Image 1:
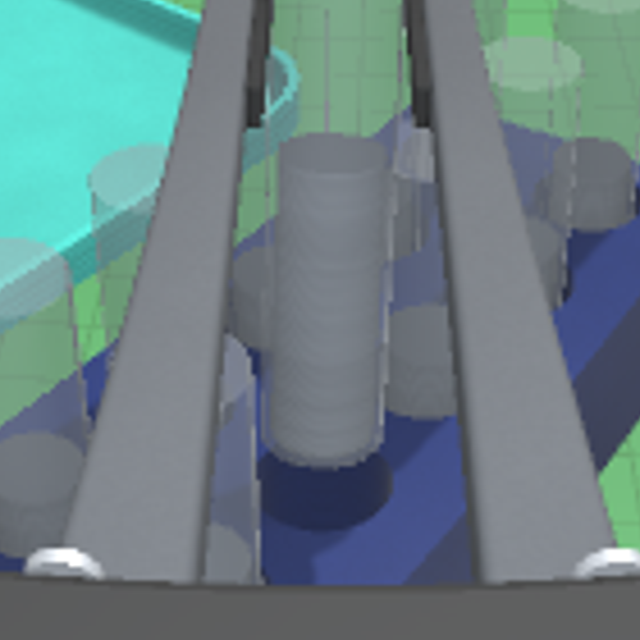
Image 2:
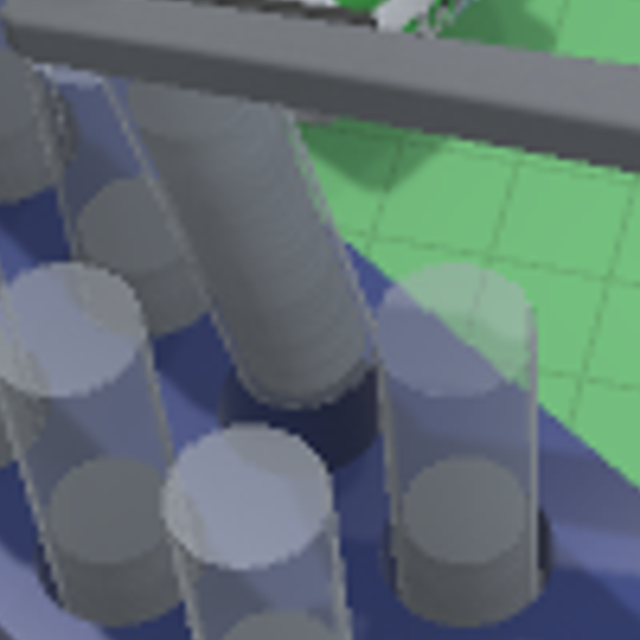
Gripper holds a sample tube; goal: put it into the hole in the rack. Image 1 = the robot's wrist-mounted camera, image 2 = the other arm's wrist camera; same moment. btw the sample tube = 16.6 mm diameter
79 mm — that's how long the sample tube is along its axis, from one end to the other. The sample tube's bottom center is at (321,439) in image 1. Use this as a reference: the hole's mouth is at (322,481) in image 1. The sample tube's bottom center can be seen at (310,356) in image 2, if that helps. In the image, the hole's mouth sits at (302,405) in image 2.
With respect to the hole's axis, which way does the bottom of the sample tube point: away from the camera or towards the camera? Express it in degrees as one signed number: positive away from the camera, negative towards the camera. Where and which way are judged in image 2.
-6
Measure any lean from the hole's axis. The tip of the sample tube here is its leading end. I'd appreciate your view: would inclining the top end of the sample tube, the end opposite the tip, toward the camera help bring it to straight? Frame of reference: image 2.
Yes
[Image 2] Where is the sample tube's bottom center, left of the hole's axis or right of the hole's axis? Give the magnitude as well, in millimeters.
2 mm right
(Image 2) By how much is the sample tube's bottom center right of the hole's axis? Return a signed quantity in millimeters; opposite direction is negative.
2
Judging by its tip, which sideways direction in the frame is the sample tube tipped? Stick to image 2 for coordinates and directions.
Right
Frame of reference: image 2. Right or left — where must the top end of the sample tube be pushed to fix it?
It must be pushed to the right.
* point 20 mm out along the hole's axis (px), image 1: (321,383)
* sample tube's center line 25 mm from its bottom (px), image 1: (327,284)
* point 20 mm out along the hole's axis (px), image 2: (287,305)
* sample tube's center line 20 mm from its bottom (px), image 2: (260,241)
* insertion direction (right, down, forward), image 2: [0.02, 0.47, 0.88]
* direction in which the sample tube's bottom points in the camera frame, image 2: [0.21, 0.52, 0.83]
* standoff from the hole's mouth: 11 mm
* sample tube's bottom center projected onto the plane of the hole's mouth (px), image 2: (317,408)
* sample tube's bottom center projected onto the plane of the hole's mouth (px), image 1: (321,490)
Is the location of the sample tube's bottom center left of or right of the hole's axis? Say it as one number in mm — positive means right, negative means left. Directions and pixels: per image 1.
0
